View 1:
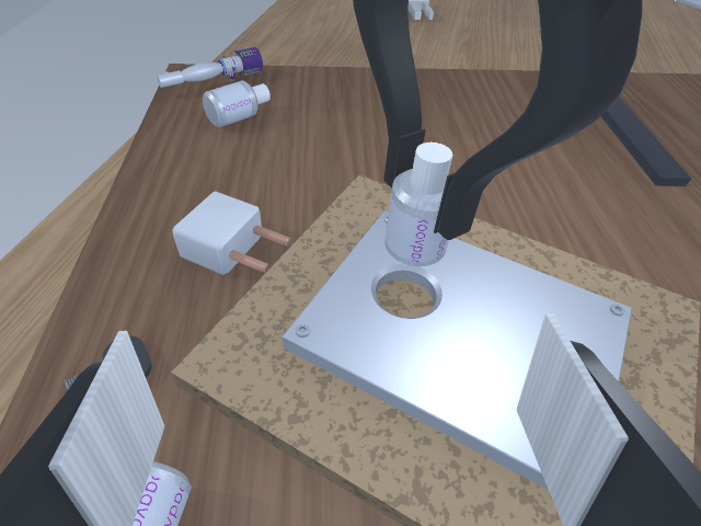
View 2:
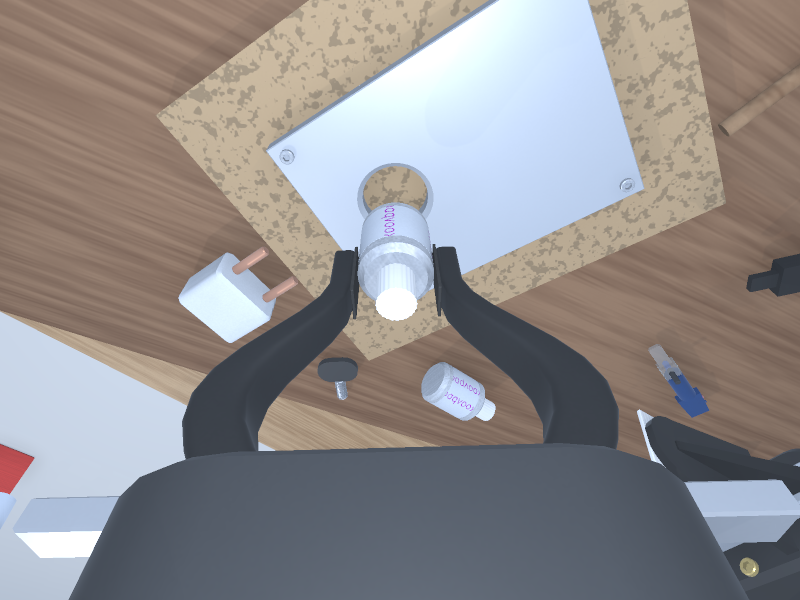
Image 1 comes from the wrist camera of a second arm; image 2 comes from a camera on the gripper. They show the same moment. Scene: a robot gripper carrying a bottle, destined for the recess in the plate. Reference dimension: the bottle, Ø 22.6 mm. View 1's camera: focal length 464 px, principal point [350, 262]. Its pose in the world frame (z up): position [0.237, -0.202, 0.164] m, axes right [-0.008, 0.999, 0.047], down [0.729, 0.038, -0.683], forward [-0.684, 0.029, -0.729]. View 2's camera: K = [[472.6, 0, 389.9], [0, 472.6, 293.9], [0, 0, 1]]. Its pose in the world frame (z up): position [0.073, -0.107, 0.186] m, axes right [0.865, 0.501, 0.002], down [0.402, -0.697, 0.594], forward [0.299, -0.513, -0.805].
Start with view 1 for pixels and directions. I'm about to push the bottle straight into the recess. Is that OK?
Yes. It's lined up and straight, so guide it straight in.
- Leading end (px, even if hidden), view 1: [414, 247]
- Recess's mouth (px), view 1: [406, 289]
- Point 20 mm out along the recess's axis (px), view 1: [413, 255]
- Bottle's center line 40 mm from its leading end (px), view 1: [433, 156]
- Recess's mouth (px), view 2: [395, 199]
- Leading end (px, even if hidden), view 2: [395, 230]
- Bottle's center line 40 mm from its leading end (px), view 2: [396, 301]
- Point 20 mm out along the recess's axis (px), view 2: [395, 224]
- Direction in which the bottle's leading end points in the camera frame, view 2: [0.00, -0.60, 0.80]
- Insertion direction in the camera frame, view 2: [0.00, -0.59, 0.80]
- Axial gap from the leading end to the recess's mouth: 24 mm
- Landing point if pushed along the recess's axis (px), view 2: [394, 199]
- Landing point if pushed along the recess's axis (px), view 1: [406, 289]
